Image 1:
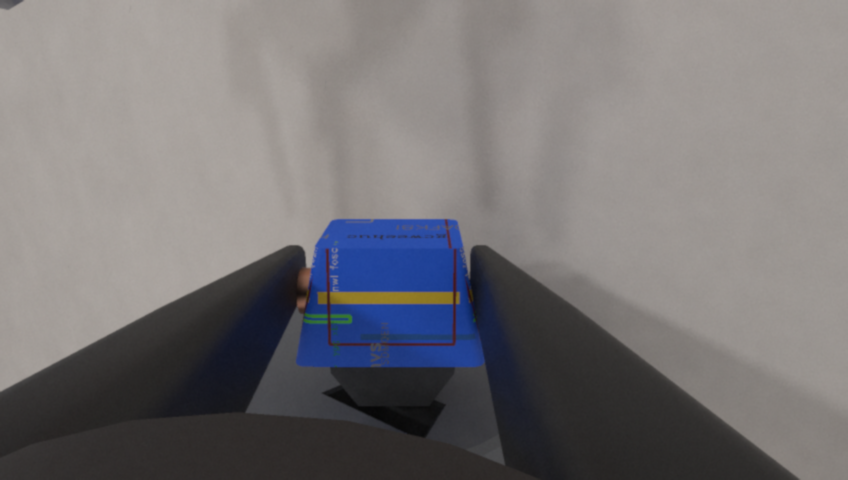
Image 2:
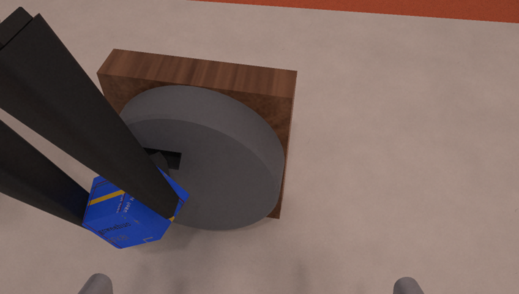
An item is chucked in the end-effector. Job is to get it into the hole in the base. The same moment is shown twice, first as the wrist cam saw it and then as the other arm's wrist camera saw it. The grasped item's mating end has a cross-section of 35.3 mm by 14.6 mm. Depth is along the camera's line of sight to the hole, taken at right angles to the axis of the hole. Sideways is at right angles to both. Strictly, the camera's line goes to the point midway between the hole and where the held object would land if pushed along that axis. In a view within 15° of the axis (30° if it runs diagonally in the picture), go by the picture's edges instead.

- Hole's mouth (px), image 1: [387, 401]
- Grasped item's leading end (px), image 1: [394, 397]
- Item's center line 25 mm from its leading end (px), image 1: [393, 322]
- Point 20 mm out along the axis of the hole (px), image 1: [386, 341]
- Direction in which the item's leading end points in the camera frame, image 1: [0.00, 0.96, 0.29]
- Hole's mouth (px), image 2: [153, 157]
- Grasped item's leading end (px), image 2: [153, 160]
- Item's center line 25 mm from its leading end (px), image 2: [139, 191]
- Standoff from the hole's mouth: 0.2 mm
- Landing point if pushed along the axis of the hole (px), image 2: [153, 160]
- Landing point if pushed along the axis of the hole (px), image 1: [394, 398]
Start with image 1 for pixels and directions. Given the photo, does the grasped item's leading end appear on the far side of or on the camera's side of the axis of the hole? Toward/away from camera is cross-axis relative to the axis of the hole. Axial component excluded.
Far side
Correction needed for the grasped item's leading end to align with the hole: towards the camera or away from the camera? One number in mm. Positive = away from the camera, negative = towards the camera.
-1.4
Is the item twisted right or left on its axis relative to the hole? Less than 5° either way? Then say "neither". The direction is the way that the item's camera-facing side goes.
Right
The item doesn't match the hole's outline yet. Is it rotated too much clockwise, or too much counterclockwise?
It's rotated too much counterclockwise.
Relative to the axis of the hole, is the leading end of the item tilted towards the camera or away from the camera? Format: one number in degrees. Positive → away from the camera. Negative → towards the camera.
0
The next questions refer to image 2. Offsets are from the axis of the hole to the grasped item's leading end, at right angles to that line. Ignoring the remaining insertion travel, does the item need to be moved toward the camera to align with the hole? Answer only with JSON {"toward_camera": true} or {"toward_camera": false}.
{"toward_camera": true}
